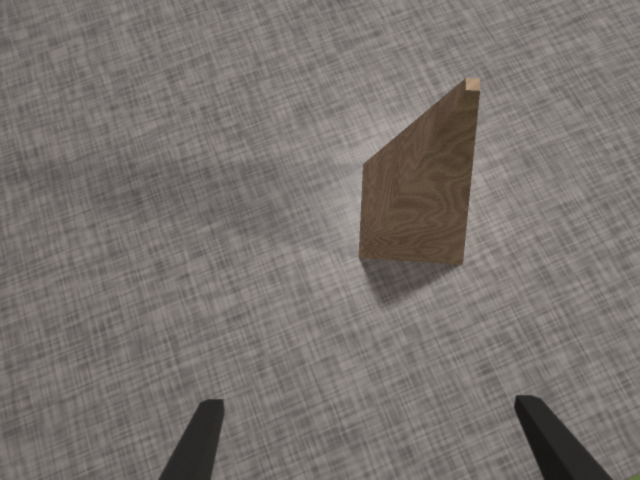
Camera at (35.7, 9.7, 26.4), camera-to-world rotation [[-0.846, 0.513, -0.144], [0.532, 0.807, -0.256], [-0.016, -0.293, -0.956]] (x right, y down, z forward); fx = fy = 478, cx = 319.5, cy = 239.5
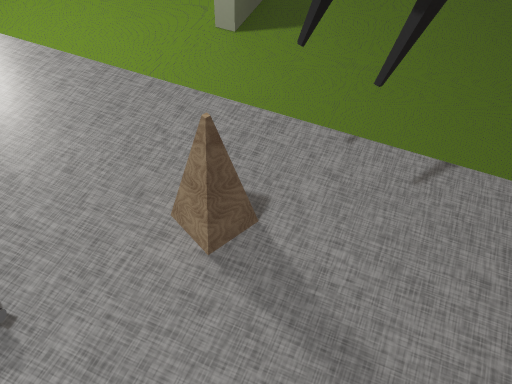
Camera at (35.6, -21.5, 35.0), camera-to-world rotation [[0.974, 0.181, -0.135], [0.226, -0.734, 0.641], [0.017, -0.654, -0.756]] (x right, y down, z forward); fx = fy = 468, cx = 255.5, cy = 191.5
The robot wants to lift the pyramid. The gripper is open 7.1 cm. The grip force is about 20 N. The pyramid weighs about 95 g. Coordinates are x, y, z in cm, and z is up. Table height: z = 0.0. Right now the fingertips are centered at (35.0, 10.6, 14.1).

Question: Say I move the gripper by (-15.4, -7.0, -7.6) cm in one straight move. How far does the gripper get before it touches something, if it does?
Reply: About 12.7 cm

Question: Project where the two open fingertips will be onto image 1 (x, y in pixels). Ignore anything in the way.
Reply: (468, 89) and (616, 86)

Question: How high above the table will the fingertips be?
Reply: 6.5 cm
